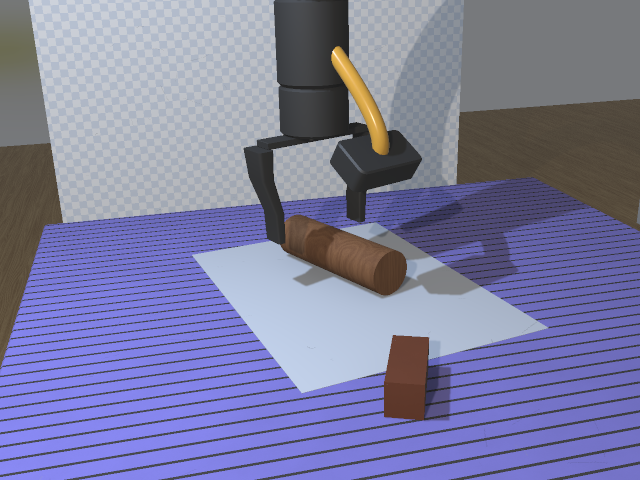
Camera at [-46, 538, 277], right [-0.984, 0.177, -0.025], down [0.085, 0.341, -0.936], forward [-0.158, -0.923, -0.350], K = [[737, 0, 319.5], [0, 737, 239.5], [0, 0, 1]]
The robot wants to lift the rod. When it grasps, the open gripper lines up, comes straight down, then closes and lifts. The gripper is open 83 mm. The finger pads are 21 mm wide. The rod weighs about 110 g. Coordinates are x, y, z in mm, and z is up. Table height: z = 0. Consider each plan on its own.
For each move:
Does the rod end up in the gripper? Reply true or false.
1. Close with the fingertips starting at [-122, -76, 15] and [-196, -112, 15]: true
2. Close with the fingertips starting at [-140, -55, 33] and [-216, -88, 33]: false
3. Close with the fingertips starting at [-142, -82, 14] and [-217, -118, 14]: true
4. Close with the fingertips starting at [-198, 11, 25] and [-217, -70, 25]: false
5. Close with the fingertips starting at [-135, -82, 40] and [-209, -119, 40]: false
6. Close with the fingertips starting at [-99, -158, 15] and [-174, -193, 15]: false
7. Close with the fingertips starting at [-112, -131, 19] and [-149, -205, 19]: false
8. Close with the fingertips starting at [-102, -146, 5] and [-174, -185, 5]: true
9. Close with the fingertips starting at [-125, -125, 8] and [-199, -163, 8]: true
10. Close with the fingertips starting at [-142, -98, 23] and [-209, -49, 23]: false
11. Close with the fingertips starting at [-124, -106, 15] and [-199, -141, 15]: true
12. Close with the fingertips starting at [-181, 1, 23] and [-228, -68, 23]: false
